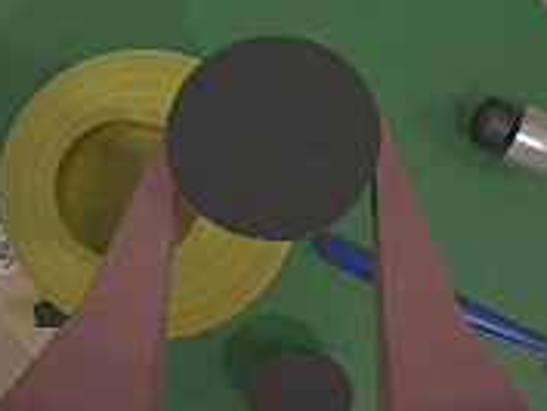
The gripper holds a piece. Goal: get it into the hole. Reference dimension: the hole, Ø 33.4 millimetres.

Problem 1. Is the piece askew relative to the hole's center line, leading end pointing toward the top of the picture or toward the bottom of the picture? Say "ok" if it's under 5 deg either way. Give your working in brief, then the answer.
Leading end at (285, 163)
20 mm back along its center line: (274, 140)
If it were straight, that would be at (290, 156)
The difference has a component of 16.5 px toward the top of the picture
At about 5.93 px/mm, that's 16.5 / 5.93 = 2.8 mm
Its rear end leans asin(2.8 / 20) = 8° that way, so its leading end points toward the bottom of the picture
So: Down

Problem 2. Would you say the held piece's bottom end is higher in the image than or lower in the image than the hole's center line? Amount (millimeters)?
5.7 mm higher

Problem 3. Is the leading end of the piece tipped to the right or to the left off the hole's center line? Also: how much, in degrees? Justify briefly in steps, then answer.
Leading end at (285, 163)
20 mm back along its center line: (274, 140)
If it were straight, that would be at (290, 156)
The difference has a component of 16.3 px to the left
At about 6.16 px/mm, that's 16.3 / 6.16 = 2.6 mm
Its rear end leans asin(2.6 / 20) = 7° that way, so its leading end points to the right
So: 7 deg right

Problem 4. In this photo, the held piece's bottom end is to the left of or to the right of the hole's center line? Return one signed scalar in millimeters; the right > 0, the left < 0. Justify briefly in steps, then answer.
Leading end at (285, 163), hole at (127, 190)
Gap along the axis ≈ 28.0 mm
Pushed straight in, it lands at (279, 171)
Its miss has a component of 152.3 px to the right
Scale that way ≈ 4.52 px/mm
Offset = 152.3 / 4.52 = 33.7 mm
So: 33.7
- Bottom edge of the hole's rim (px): (124, 262)
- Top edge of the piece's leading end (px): (285, 94)
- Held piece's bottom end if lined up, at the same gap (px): (104, 186)
